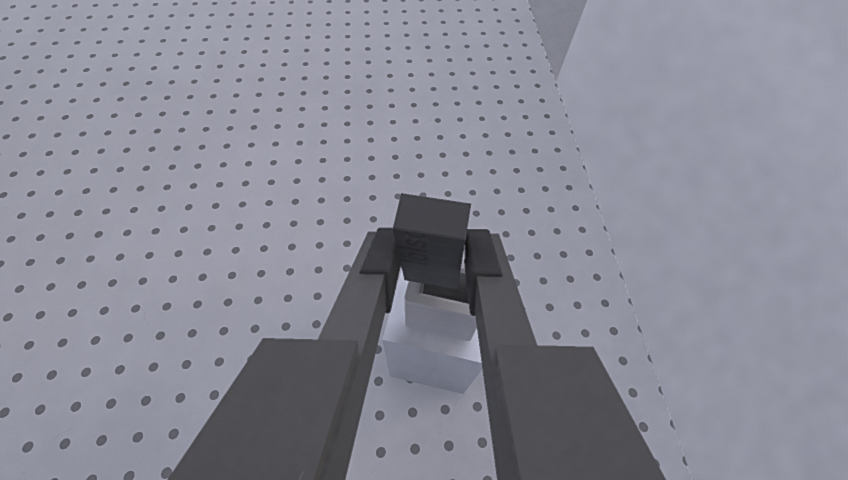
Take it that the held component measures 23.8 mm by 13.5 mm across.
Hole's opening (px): (448, 283)
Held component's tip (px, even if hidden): (433, 270)
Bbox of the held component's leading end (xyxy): [405, 253, 460, 288]
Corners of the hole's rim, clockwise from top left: (425, 263), (477, 274), (472, 303), (418, 291)
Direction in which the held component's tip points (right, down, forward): [0.03, 0.39, 0.92]
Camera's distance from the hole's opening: 18.9 cm
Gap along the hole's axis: 6.1 mm
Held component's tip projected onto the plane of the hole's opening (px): (432, 276)
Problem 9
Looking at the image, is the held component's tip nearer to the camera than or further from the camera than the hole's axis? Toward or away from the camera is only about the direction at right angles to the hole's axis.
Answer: Further
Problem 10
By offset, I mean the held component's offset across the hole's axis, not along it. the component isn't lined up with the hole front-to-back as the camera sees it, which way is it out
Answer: back, away from the camera
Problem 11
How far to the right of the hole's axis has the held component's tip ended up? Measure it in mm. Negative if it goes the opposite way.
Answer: -7.6
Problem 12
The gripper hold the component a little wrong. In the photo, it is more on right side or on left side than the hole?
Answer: Left side
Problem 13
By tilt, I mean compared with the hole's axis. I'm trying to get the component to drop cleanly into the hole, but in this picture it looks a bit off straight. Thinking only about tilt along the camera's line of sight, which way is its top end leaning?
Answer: Toward the camera
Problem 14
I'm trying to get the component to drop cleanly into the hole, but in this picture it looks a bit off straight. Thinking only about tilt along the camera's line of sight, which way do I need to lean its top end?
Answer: Away from the camera
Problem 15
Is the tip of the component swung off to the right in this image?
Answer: Yes.
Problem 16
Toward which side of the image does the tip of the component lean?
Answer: Right
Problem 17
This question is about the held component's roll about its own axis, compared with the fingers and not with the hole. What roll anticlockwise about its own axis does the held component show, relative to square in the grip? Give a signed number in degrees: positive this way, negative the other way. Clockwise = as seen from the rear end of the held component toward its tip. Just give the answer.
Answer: -9
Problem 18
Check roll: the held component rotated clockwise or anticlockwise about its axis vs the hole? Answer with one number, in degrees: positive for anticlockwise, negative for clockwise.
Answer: 2
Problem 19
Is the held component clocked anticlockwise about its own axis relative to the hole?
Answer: Yes
